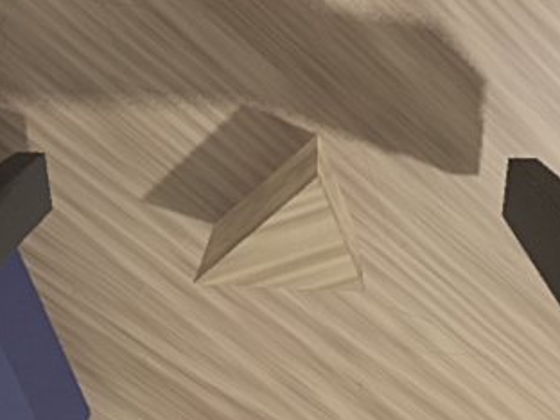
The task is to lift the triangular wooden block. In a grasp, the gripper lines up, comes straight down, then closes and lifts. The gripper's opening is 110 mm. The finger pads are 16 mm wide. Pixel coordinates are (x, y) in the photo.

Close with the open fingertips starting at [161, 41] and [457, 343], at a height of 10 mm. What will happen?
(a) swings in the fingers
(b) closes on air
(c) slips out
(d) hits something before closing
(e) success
e
